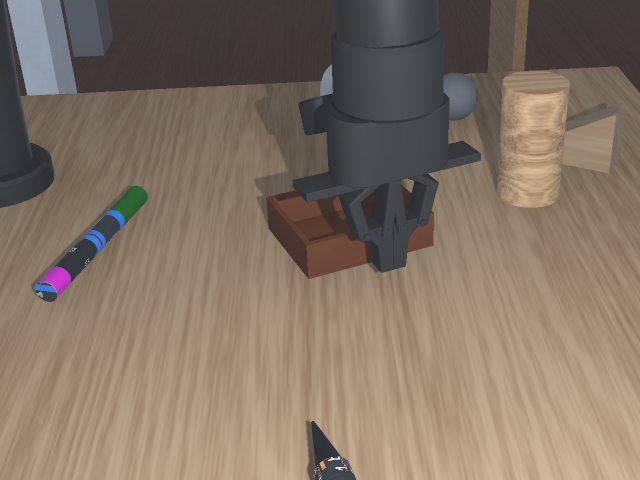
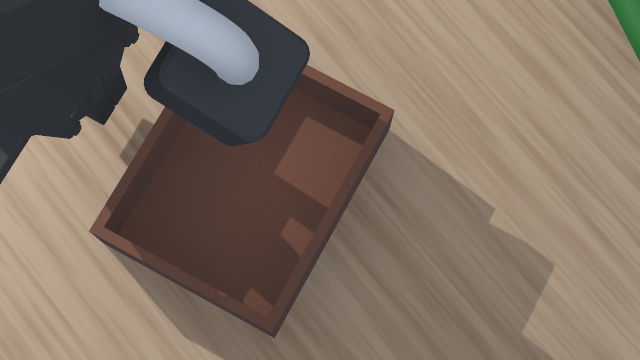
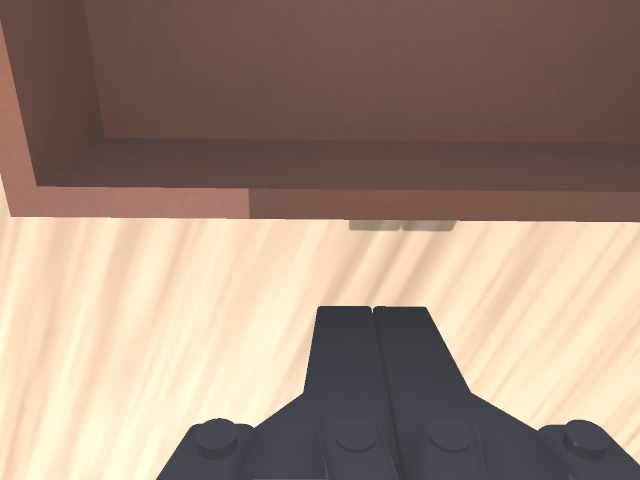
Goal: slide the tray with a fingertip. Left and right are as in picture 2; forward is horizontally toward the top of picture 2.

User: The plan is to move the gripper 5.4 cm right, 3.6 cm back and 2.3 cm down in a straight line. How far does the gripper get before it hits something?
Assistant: About 2.2 cm
